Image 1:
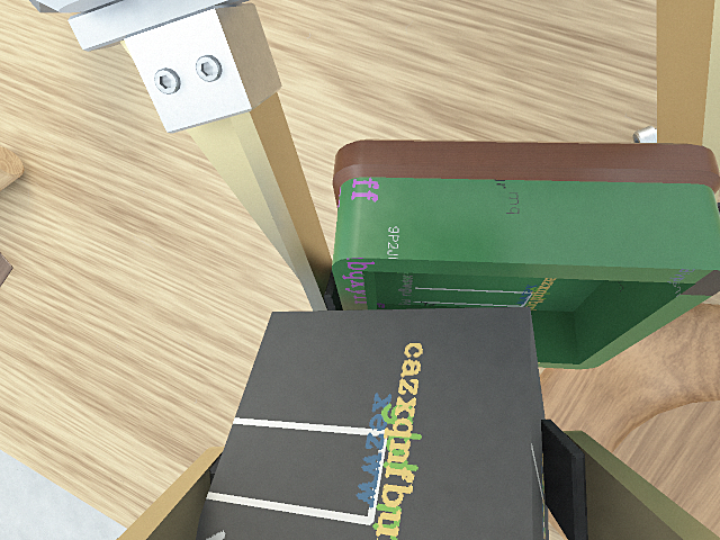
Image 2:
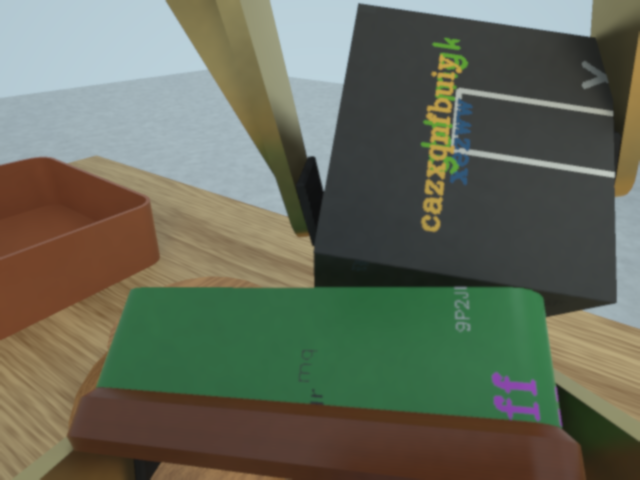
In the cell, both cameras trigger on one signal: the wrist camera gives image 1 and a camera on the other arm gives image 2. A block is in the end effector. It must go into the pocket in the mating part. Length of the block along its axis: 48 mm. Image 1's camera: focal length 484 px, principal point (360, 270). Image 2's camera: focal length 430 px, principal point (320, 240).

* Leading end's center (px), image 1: (419, 370)
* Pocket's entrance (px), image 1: (493, 327)
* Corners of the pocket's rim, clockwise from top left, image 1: (362, 271), (695, 283), (579, 364), (374, 353)
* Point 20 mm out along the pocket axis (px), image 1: (498, 424)
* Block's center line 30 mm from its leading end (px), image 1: (398, 531)
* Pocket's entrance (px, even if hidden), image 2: (347, 350)
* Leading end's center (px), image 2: (425, 299)
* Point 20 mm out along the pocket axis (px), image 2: (355, 263)
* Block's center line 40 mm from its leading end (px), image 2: (443, 127)
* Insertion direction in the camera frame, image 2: [-0.11, 0.87, -0.48]
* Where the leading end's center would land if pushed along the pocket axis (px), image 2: (425, 351)
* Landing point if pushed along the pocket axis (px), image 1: (420, 321)

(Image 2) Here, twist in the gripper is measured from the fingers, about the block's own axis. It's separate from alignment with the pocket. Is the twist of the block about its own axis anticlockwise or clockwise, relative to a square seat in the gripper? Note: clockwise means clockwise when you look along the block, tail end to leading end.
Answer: Anticlockwise

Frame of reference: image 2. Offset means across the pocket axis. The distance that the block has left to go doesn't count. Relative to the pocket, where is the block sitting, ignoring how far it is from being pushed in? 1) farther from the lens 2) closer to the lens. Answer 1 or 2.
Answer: 2

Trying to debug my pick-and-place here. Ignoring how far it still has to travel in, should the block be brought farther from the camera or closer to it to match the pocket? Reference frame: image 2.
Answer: Farther

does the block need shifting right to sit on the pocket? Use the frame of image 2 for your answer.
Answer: no

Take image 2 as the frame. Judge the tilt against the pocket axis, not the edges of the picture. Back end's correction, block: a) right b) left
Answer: b

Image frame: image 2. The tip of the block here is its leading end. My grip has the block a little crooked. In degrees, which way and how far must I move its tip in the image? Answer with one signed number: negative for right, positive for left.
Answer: -5°

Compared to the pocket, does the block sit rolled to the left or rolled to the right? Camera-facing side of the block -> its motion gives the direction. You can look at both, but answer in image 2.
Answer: Right

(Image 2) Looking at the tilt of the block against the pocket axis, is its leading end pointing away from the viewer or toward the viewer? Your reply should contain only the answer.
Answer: Away

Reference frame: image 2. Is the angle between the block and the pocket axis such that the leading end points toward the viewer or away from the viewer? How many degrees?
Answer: Away, 12°

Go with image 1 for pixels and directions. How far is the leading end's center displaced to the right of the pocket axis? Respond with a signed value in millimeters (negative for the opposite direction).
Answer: -15.3

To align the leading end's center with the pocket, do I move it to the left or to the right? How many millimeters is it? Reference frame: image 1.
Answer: Right, 15.3 mm
